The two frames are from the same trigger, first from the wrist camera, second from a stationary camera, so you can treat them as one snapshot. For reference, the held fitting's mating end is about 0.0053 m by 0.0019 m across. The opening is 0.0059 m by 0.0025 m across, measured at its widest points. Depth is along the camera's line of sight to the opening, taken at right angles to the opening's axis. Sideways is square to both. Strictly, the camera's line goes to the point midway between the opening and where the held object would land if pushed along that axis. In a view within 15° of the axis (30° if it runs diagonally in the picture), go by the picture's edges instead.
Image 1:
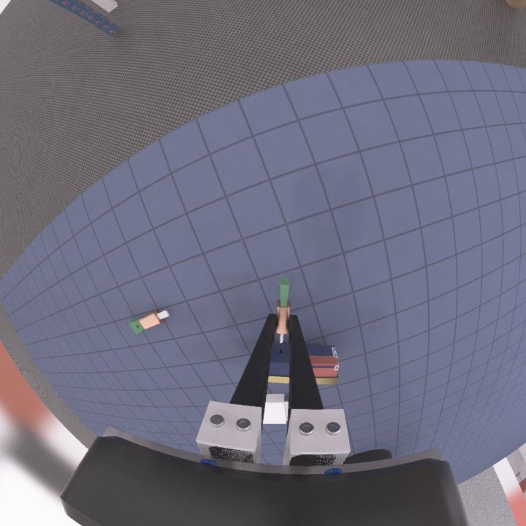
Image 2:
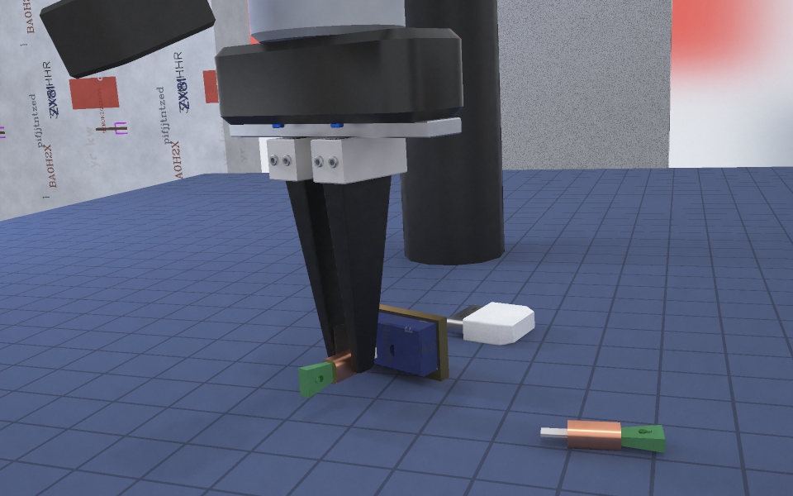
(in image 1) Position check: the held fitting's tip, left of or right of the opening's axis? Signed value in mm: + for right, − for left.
0.2
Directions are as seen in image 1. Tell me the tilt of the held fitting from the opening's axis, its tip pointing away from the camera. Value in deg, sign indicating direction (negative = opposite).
0
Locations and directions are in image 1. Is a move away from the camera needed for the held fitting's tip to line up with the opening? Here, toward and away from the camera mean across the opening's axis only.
Yes
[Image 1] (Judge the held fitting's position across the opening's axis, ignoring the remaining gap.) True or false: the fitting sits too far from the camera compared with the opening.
False
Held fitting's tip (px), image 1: (281, 341)
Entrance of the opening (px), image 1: (280, 351)
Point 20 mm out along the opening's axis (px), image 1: (281, 328)
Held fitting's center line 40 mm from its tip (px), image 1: (284, 287)
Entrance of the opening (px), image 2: (392, 350)
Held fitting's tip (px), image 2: (375, 351)
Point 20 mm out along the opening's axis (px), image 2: (363, 363)
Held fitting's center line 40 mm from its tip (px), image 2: (311, 379)
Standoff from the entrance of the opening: 11.3 mm
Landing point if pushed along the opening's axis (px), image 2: (391, 344)
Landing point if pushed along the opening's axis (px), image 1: (280, 353)
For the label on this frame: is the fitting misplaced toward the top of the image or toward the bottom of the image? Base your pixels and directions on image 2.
Top
